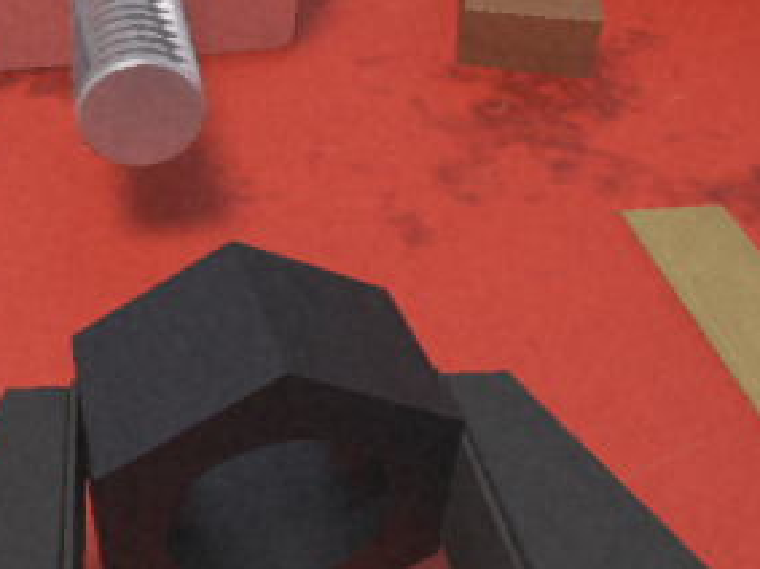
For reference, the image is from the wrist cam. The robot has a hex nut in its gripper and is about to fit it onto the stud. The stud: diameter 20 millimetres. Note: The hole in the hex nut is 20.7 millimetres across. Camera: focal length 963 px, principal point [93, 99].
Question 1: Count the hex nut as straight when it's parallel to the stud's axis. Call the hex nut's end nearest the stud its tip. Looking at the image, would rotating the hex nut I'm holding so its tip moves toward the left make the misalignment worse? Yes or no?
Yes

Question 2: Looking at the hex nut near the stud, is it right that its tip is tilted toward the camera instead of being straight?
No

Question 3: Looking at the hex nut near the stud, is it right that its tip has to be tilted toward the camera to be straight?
Yes

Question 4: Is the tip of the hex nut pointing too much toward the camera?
No

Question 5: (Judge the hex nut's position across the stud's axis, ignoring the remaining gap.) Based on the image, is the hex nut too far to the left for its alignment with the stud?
No

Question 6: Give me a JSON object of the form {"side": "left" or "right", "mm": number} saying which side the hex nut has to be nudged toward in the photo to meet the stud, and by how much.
{"side": "left", "mm": 5.2}
